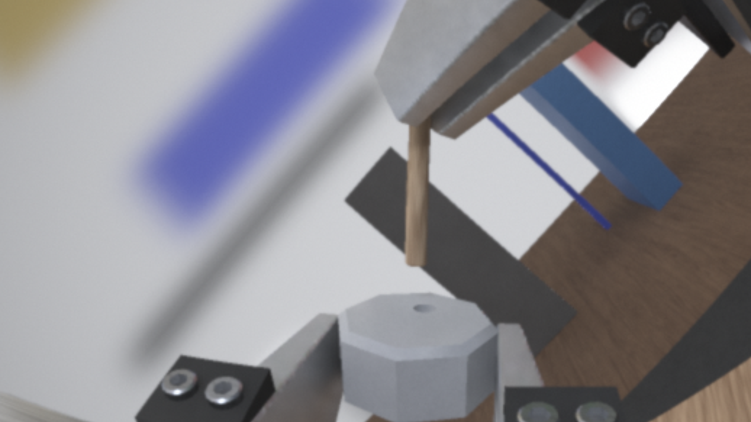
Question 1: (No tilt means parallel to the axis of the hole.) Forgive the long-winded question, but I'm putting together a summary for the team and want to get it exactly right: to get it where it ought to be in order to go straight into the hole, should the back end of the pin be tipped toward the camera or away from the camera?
Toward

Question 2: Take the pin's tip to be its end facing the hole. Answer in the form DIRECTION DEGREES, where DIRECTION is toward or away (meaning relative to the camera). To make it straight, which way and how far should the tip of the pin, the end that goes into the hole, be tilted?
away 6

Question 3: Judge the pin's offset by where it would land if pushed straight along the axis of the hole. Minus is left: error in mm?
-2 mm

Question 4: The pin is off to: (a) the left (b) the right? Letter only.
a

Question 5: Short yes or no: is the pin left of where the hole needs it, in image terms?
Yes
